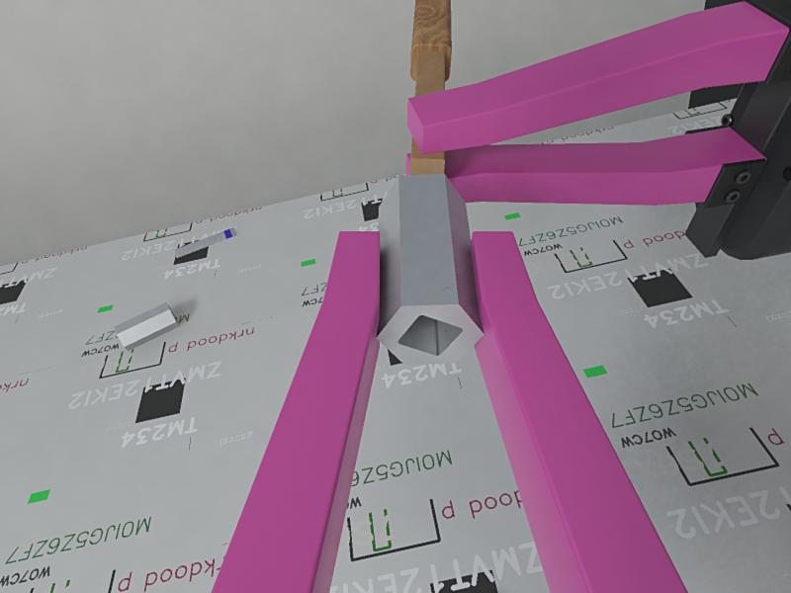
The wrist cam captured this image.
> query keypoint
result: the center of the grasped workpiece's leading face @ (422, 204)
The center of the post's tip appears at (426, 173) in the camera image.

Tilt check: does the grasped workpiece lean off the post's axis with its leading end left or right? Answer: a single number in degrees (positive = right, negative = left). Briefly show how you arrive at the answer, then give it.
Leading end at (422, 204)
30 mm back along its center line: (427, 295)
If it were straight, that would be at (418, 295)
The difference has a component of 9.2 px right
At about 4.78 px/mm, that's 9.2 / 4.78 = 1.9 mm
Its rear end leans asin(1.9 / 30) = 4° that way, so its leading end points left
Final answer: -4
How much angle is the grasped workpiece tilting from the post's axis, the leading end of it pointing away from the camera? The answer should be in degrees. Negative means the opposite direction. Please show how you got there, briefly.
Leading end at (422, 204)
30 mm back along its center line: (427, 295)
If it were straight, that would be at (418, 295)
The difference has a component of 0.1 px closer to the camera
At about 3.23 px/mm, that's 0.1 / 3.23 = 0.0 mm
Its rear end leans asin(0.0 / 30) = 0° that way
Final answer: 0
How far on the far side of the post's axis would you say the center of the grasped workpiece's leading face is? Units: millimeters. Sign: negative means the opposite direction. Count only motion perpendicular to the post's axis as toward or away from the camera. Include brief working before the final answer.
Leading end at (422, 204), post at (426, 173)
Gap along the axis ≈ 23.6 mm
Pushed straight on, it lands at (424, 149)
Its miss has a component of 23.2 px closer to the camera
Scale that way ≈ 3.05 px/mm
Offset = 23.2 / 3.05 = 7.6 mm
Final answer: -7.6
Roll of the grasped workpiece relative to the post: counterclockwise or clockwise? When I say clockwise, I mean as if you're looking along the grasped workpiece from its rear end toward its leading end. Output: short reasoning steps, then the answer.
Across its leading end, its midline runs from (388, 191) to (454, 218)
Matched to the post, that would run from (384, 204) to (459, 205)
So it's rolled about 27° clockwise
Final answer: Clockwise
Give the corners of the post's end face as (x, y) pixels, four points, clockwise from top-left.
(410, 158), (445, 159), (442, 187), (409, 186)
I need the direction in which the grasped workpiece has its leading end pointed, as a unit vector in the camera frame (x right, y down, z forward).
[-0.01, -0.73, 0.68]
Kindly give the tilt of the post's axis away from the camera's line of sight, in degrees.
36
